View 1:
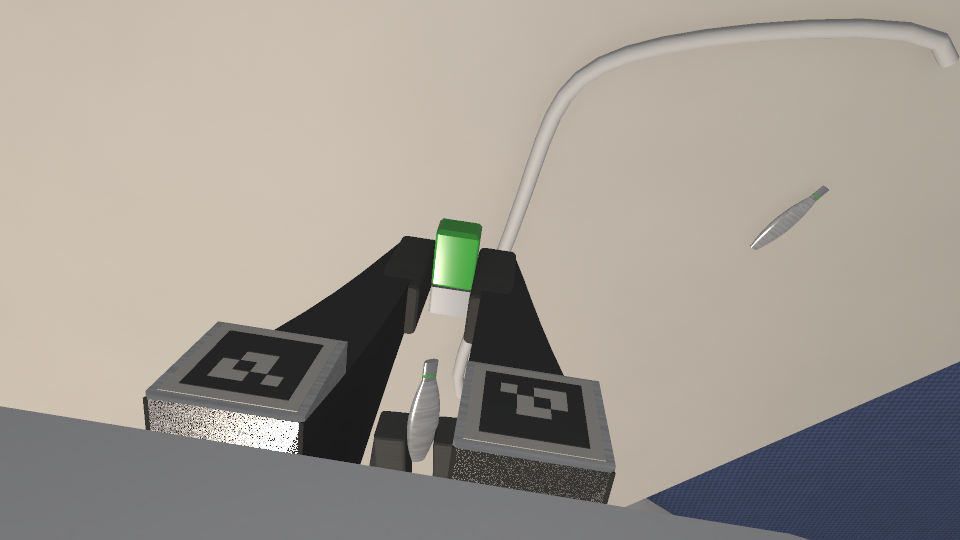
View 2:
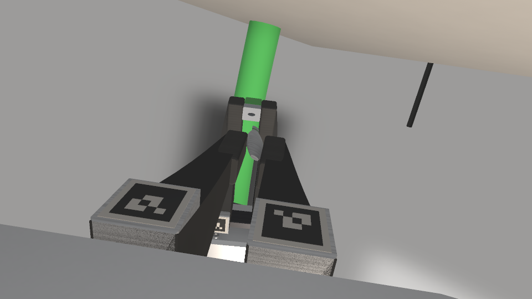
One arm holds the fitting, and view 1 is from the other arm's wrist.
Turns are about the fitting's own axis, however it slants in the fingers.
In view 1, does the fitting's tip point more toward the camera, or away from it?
toward

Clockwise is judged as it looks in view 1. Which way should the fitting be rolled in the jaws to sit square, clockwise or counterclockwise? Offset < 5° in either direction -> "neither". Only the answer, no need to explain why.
clockwise

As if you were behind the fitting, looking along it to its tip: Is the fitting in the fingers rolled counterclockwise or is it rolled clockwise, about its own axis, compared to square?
clockwise

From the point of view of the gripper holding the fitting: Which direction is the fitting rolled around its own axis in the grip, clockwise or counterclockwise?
clockwise

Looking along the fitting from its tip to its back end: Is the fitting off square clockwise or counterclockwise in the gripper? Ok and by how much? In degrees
counterclockwise, 27.7°
